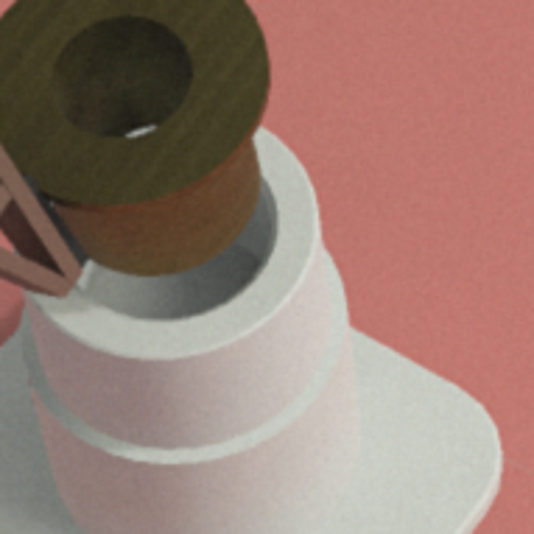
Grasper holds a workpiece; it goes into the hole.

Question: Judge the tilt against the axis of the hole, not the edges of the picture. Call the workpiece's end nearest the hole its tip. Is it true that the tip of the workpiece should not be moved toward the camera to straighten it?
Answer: No
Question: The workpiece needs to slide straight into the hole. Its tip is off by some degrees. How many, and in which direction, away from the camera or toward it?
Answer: 4 degrees, away from the camera.
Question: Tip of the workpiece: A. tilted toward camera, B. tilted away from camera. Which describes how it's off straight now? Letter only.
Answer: B
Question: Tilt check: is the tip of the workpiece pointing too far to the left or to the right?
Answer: right
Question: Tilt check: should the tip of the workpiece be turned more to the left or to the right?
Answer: left
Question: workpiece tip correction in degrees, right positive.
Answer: -4
